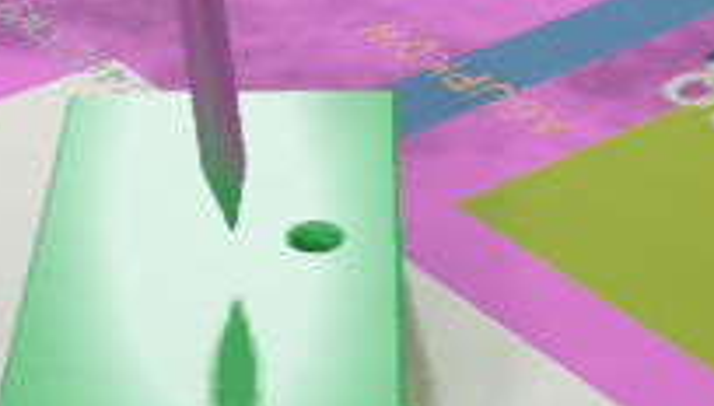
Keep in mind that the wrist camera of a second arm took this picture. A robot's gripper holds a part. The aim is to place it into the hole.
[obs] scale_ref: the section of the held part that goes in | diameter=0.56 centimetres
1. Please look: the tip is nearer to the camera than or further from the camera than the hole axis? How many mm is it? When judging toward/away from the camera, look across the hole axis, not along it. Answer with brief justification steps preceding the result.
Tip at (233, 229), hole at (315, 236)
Gap along the axis ≈ 4.9 mm
Pushed straight in, it lands at (234, 262)
Its miss has a component of 22.6 px nearer to the camera
Scale that way ≈ 4.35 px/mm
Offset = 22.6 / 4.35 = 5.2 mm
Final answer: nearer, 5.2 mm

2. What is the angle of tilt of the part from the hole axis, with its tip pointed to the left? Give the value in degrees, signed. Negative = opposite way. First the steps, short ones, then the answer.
Tip at (233, 229)
20 mm back along its center line: (211, 76)
If it were straight, that would be at (225, 83)
The difference has a component of 14.3 px to the left
At about 8.52 px/mm, that's 14.3 / 8.52 = 1.7 mm
Its tail end leans asin(1.7 / 20) = 5° that way, so its tip points to the right
Final answer: -5

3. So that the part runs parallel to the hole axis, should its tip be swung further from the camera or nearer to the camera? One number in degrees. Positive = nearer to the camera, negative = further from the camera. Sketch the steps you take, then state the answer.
If it were straight, the part would be seen about 58° from end-on
It's seen about 65° from end-on
Its tail end leans 65 - 58 = 7° further from the camera, so its tip points nearer to the camera
Final answer: -7

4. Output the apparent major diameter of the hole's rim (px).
49 px

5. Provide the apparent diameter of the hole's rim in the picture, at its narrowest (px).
27 px

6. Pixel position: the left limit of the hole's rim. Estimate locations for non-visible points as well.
(290, 237)

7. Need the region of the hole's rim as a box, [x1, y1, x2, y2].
[290, 223, 339, 250]

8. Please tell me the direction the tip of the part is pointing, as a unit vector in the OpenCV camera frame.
[0.12, 0.84, 0.53]

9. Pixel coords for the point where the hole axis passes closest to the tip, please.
(314, 203)
